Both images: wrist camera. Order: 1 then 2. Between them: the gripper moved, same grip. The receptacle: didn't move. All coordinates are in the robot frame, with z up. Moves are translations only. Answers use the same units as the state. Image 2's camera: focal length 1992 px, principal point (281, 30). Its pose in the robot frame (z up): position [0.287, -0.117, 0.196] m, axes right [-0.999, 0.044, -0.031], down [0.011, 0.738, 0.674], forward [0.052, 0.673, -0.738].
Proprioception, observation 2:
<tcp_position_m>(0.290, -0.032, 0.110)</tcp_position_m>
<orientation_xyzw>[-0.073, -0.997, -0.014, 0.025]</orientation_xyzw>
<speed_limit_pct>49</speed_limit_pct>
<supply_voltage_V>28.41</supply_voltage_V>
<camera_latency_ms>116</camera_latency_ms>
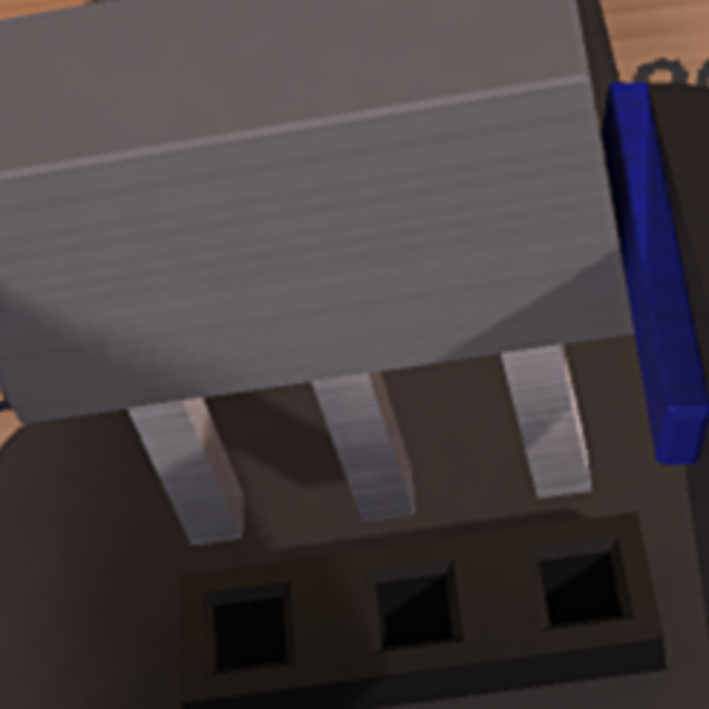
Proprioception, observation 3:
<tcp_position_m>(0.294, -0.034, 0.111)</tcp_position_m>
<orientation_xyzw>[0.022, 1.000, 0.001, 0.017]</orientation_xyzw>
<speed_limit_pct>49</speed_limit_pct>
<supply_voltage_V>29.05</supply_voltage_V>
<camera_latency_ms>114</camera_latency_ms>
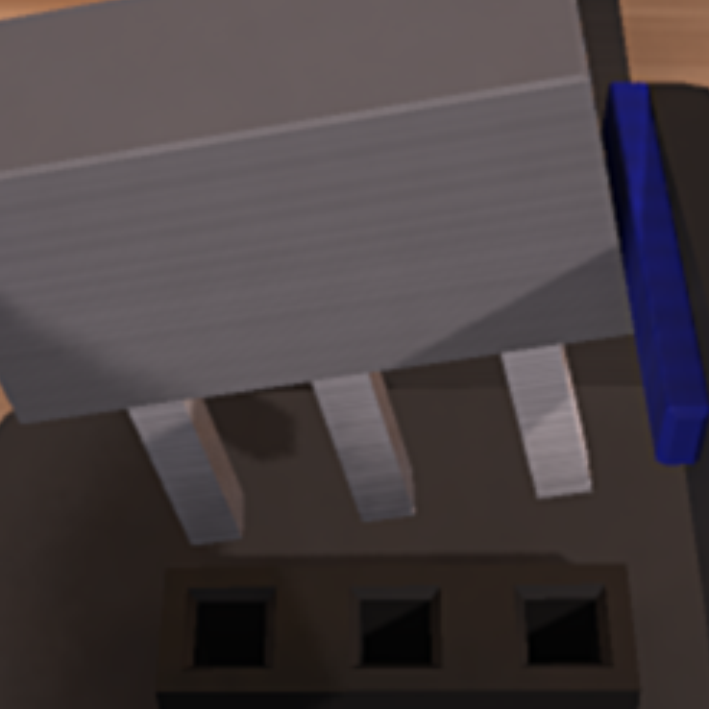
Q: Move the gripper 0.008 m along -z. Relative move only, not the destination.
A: (0.000, 0.000, -0.008)
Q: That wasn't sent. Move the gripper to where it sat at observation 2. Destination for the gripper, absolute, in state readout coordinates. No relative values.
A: (0.290, -0.032, 0.110)
